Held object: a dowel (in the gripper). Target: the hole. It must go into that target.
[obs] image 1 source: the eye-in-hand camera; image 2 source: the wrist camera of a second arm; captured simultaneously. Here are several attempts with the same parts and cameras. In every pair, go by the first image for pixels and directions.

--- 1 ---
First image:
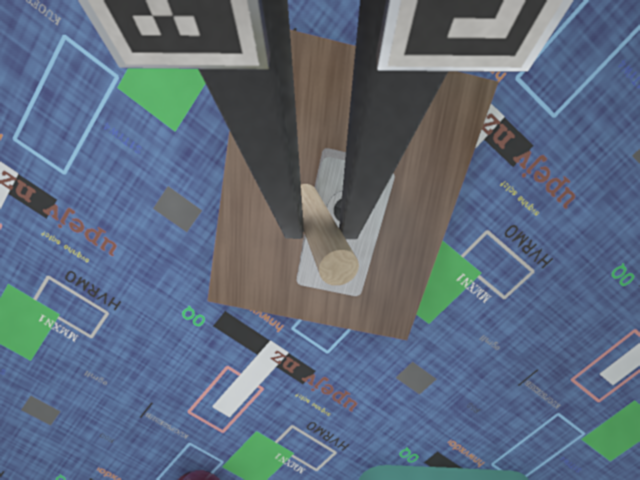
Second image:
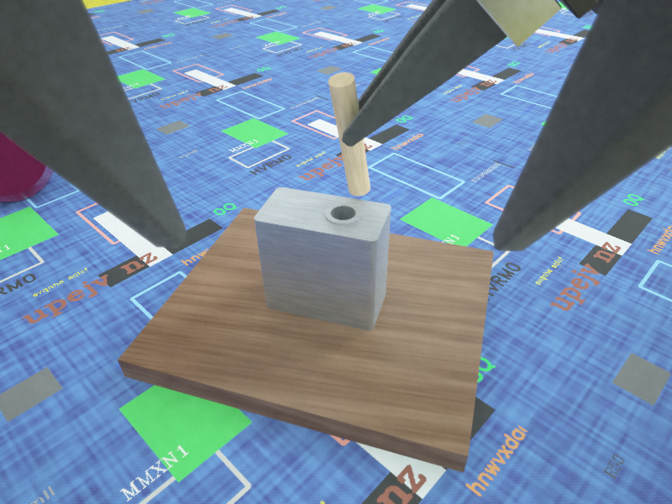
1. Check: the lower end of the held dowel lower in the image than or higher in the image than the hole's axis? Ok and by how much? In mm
higher, 6.4 mm
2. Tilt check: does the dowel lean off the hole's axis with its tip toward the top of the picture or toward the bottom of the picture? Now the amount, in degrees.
up, 7°
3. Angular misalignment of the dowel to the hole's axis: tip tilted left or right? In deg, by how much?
left, 11°
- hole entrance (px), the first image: (347, 210)
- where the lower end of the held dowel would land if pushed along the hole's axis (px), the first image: (305, 195)
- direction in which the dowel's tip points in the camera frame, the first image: [-0.19, -0.43, 0.88]

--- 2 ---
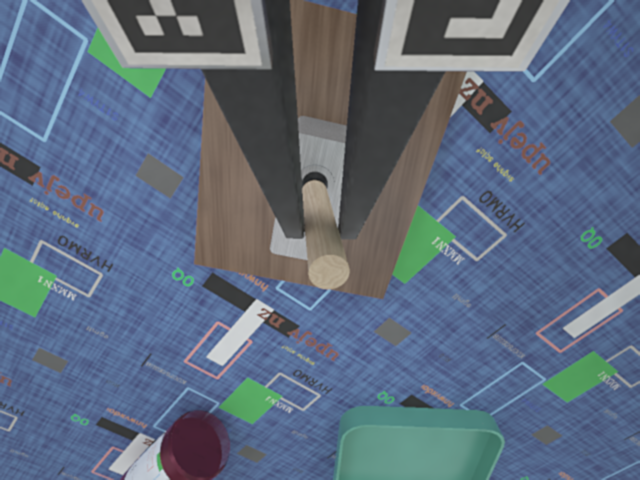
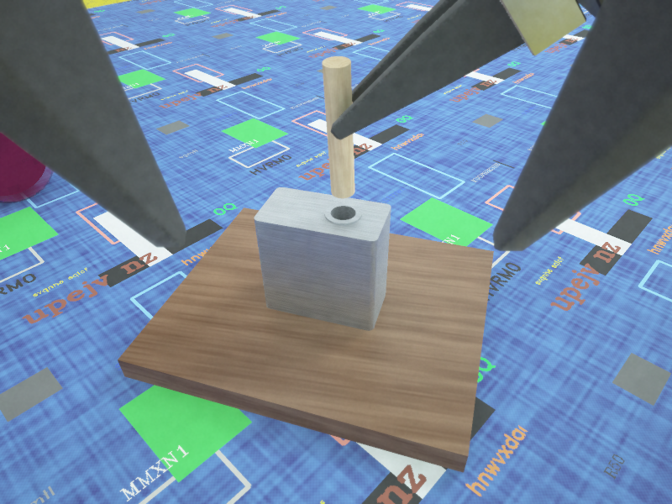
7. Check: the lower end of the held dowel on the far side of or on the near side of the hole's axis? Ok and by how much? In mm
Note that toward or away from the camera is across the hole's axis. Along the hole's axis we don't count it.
0.0 mm
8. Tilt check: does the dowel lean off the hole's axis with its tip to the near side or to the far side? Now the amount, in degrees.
near side, 1°
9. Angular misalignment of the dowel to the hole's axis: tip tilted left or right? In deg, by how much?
left, 5°
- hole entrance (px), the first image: (314, 184)
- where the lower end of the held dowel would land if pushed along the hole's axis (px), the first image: (315, 184)
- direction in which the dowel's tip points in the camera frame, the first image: [-0.08, -0.47, 0.88]

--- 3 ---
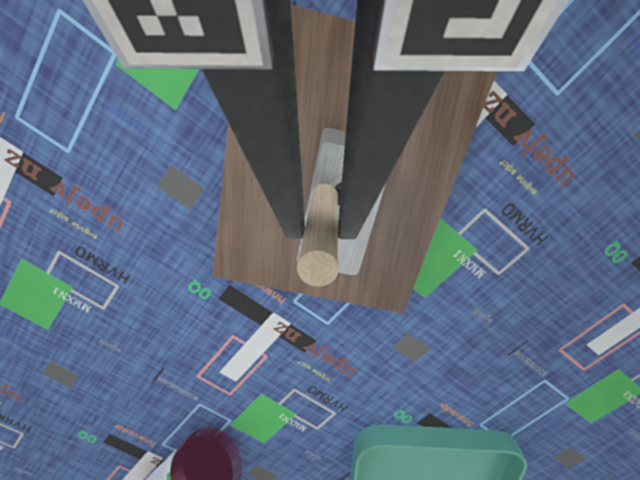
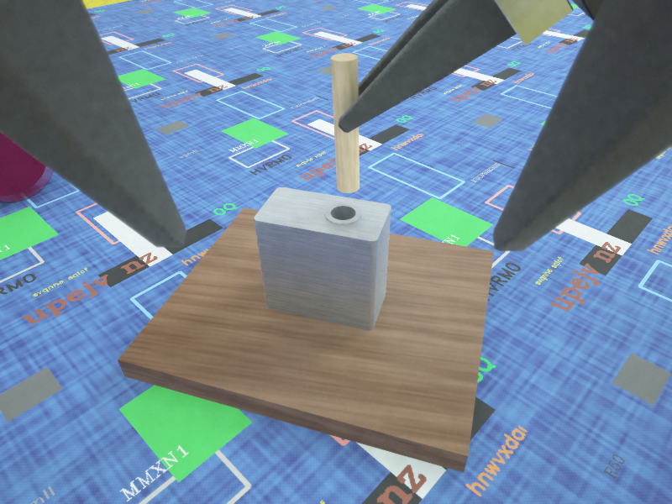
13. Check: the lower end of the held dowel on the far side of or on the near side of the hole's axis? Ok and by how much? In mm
near side, 2.5 mm
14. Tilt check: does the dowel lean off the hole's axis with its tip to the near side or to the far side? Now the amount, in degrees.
near side, 1°
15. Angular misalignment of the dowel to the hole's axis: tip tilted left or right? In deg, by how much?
right, 2°
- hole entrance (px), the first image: (345, 194)
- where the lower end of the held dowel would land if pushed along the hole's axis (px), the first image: (324, 190)
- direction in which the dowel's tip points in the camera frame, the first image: [0.04, -0.43, 0.90]

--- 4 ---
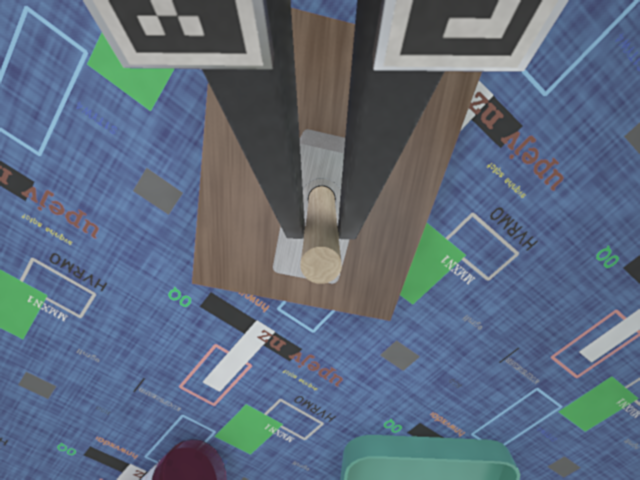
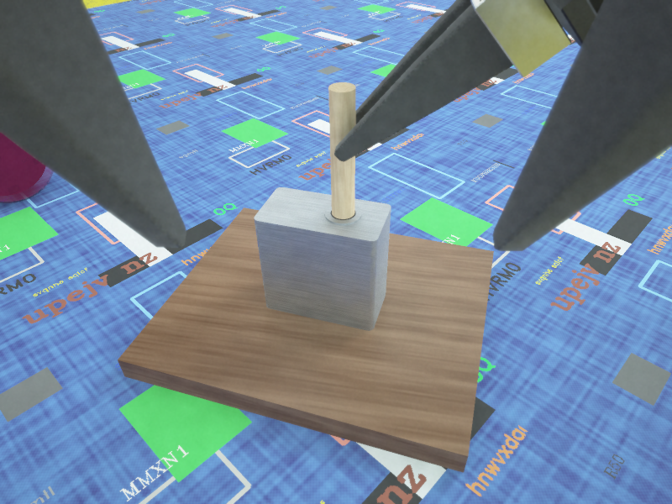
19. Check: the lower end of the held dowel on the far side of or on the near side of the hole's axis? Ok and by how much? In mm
0.0 mm
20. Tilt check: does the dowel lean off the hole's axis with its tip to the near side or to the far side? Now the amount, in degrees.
0°
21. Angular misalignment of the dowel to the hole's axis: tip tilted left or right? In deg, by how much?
0°
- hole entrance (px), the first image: (321, 199)
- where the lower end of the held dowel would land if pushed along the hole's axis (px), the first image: (321, 199)
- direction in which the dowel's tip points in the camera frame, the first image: [0.01, -0.40, 0.92]

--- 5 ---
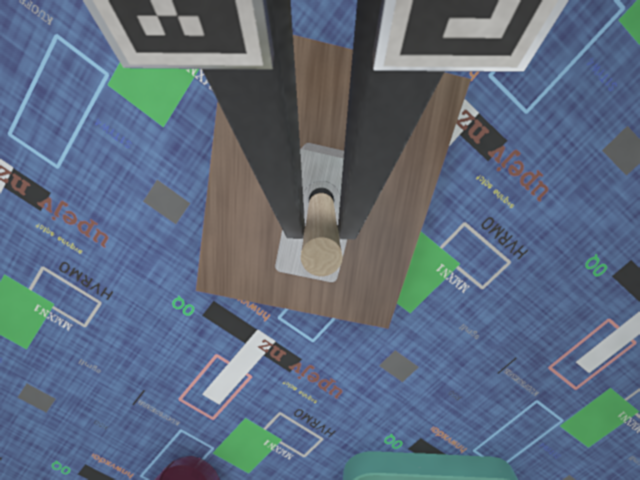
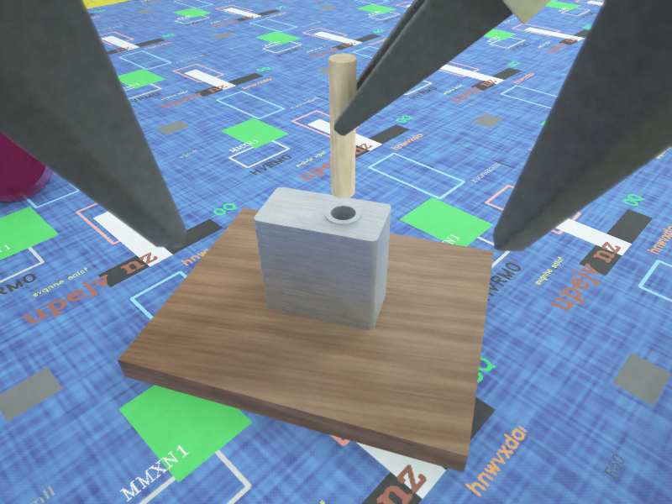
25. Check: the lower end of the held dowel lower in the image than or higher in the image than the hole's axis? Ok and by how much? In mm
0.0 mm
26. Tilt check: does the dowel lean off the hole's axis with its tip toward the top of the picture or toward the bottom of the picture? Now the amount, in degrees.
0°
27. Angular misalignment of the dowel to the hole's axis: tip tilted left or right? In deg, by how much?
0°
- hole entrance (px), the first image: (321, 200)
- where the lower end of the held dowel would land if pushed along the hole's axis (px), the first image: (321, 200)
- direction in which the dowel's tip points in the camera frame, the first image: [0.00, -0.32, 0.95]

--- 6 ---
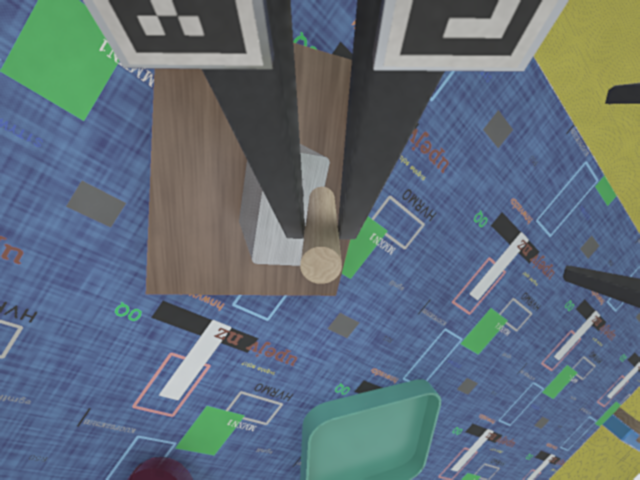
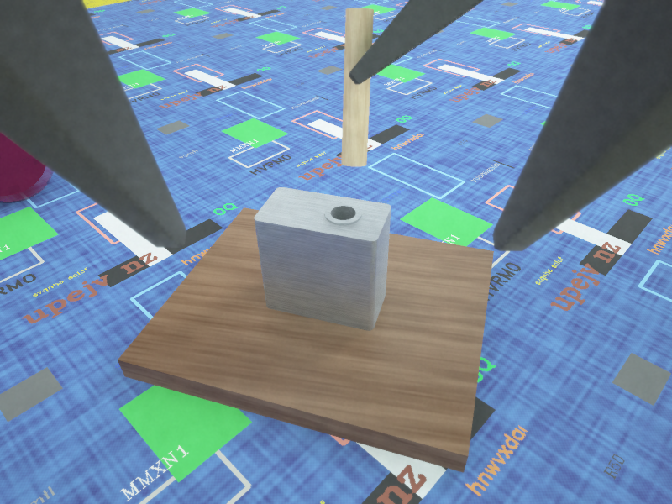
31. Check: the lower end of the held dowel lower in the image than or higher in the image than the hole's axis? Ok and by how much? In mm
higher, 5.1 mm
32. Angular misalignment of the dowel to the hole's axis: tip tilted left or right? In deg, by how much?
right, 19°
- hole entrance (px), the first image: (292, 194)
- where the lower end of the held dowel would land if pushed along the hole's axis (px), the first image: (302, 182)
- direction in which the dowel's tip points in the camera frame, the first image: [0.01, -0.40, 0.92]
